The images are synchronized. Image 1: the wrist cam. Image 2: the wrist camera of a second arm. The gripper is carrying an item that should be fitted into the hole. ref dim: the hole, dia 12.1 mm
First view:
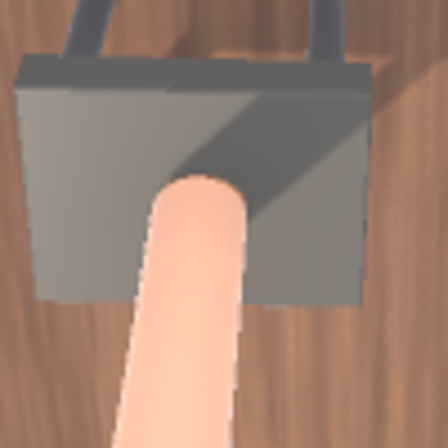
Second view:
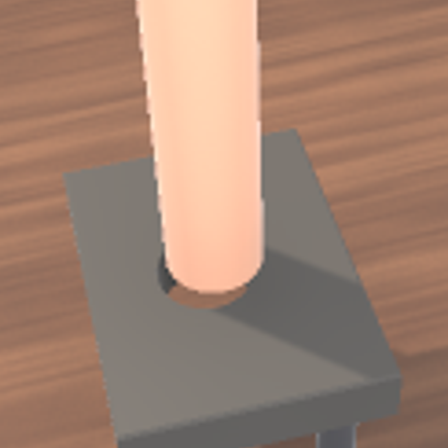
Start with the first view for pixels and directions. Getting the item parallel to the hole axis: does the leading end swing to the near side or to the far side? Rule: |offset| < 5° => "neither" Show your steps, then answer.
Leading end at (199, 212)
30 mm back along its center line: (181, 369)
If it were straight, that would be at (181, 369)
The difference has a component of 0.0 px to the far side
At about 6.93 px/mm, that's 0.0 / 6.93 = 0.0 mm
Its rear end leans asin(0.0 / 30) = 0° that way
Answer: neither
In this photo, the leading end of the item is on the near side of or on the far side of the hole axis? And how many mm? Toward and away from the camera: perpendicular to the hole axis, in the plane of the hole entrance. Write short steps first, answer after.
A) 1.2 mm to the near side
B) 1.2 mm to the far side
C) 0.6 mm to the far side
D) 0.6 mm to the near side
The first view: leading end at (199, 212), hole at (201, 213)
The second view: leading end at (214, 260), hole at (205, 269)
Let g be the gap along the axis, d the offset away from the first view's camera, and s the offset to the right in the first view
s ≈ -0.2 mm
In the first view it looks -0.2 mm out along the axis: 0.58 g + 0.81 d = -0.2
In the second view it looks 1.2 mm across the axis (right is positive): -1.0 d + 0.05 s = 1.2
Solving: g = 1.3 mm, d = -1.2 mm
Answer: A
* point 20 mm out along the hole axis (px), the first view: (189, 313)
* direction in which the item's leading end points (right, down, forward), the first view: [0.00, -0.56, 0.83]
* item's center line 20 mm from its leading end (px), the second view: (206, 142)
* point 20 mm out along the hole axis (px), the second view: (196, 154)
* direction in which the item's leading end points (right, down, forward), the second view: [0.06, 0.71, 0.70]
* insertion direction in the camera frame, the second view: [0.06, 0.71, 0.70]
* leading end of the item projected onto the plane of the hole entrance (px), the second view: (215, 267)
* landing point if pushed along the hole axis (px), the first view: (200, 205)
